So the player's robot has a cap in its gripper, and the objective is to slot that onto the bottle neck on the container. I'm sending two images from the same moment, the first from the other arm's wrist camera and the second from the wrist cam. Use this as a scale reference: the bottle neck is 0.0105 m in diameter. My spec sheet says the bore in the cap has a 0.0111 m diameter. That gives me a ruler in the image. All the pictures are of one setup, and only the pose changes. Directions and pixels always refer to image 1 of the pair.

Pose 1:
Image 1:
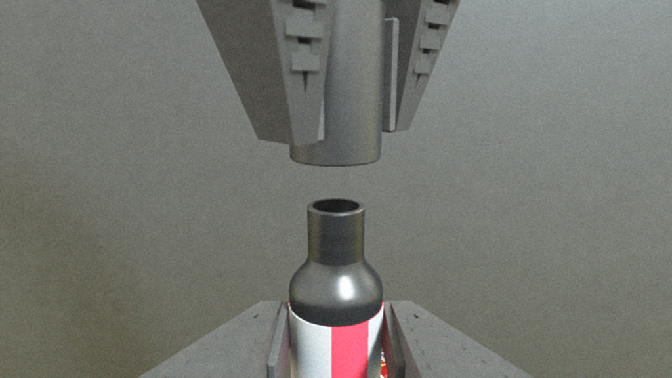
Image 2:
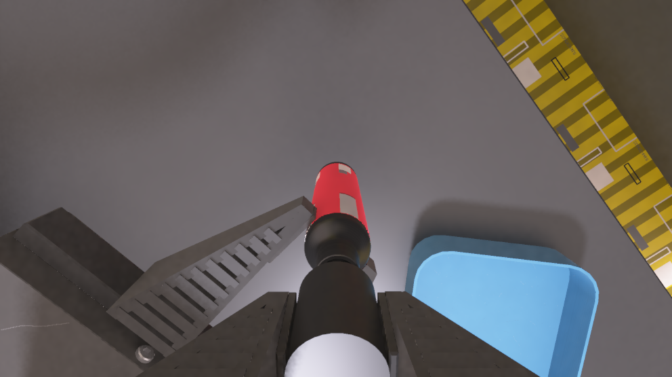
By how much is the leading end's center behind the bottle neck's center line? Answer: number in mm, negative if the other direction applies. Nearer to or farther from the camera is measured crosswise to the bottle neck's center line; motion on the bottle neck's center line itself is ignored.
-0.2
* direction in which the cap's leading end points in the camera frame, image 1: [0.00, 0.97, 0.26]
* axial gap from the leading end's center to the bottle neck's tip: 8.7 mm

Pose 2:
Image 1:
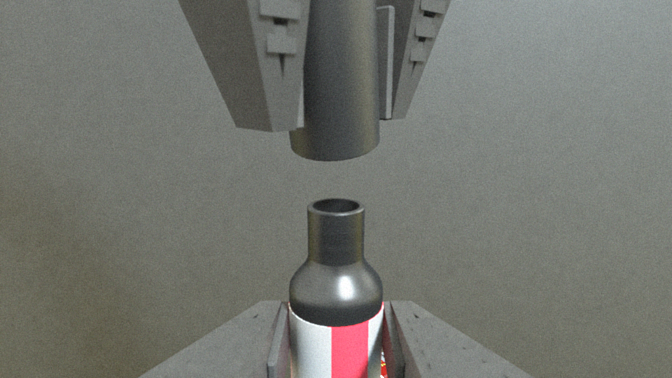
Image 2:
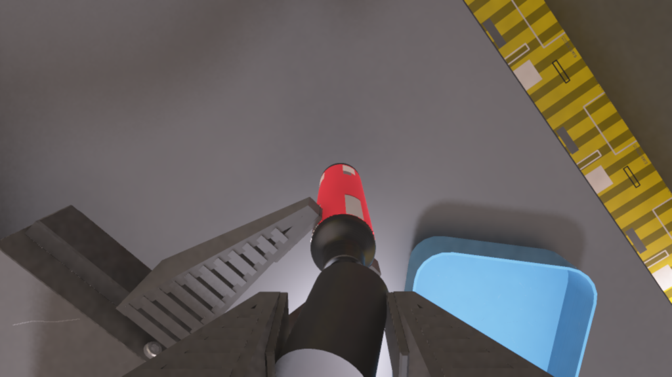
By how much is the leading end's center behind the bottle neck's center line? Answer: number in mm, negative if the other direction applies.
+1.9
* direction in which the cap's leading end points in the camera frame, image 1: [0.08, 0.87, 0.48]
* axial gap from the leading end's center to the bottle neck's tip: 11.1 mm
